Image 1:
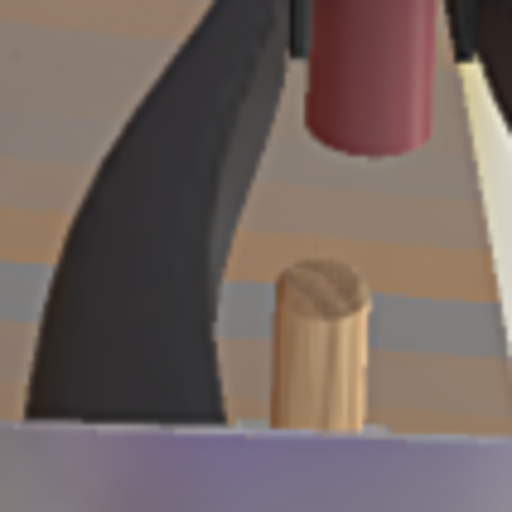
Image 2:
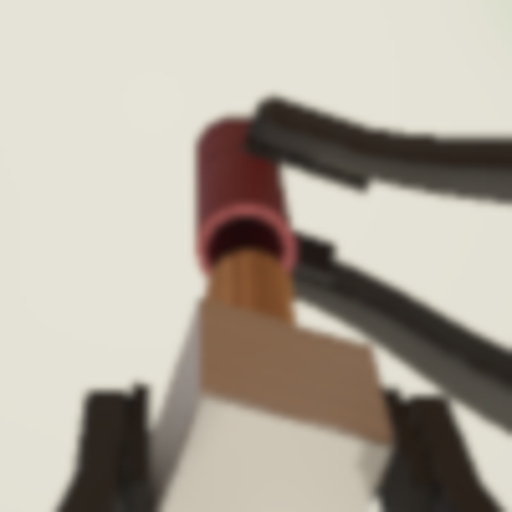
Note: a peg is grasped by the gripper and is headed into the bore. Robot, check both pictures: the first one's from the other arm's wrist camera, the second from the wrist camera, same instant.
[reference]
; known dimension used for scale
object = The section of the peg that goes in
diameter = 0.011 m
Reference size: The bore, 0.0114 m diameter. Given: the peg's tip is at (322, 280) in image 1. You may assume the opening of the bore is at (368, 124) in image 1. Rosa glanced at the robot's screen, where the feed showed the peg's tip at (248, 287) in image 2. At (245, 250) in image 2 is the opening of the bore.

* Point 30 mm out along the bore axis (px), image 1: (361, 366)
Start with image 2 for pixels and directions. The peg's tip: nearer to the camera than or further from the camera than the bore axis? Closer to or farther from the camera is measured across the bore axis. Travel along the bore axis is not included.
Nearer
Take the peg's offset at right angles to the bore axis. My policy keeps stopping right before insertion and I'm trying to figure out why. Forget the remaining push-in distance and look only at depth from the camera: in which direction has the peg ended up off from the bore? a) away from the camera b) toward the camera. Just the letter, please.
b
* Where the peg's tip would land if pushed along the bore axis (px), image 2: (242, 218)
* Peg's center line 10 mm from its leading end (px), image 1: (319, 357)
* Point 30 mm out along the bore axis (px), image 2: (255, 359)
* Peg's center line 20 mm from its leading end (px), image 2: (255, 366)
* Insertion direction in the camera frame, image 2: [0.02, -0.35, 0.94]
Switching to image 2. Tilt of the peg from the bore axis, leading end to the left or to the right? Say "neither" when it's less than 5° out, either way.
neither
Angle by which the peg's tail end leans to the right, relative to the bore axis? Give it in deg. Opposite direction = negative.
0
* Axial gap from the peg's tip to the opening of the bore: 21 mm
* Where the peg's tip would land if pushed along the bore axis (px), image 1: (326, 114)
